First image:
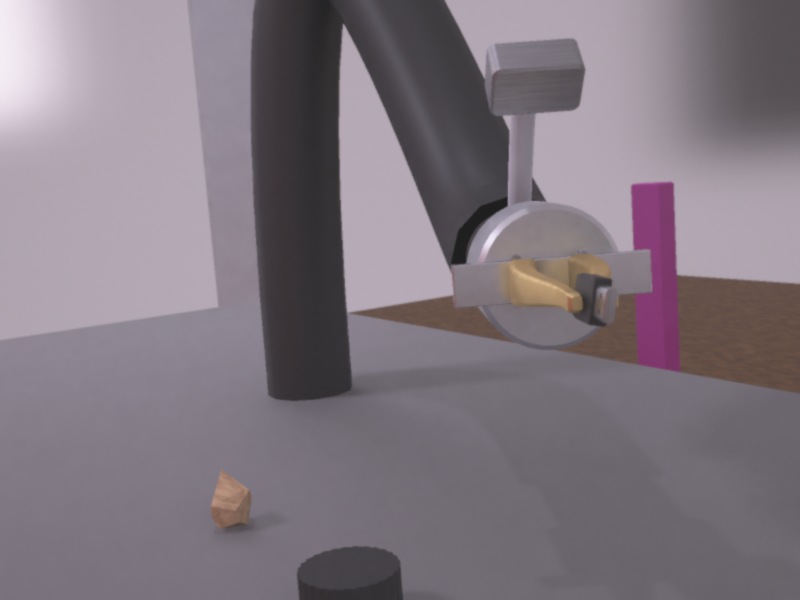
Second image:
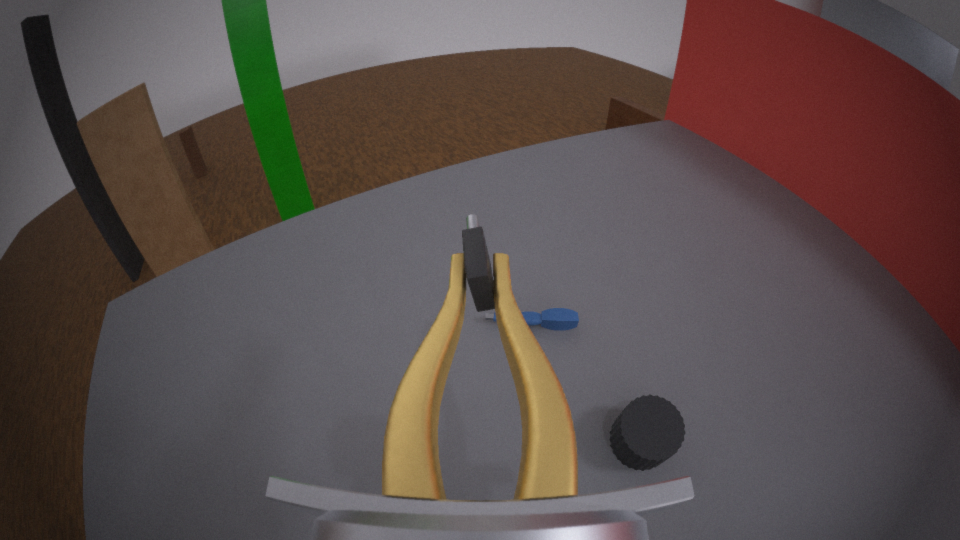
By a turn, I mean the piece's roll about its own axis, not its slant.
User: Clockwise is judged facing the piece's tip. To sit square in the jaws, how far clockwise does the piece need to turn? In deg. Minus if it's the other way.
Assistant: -11
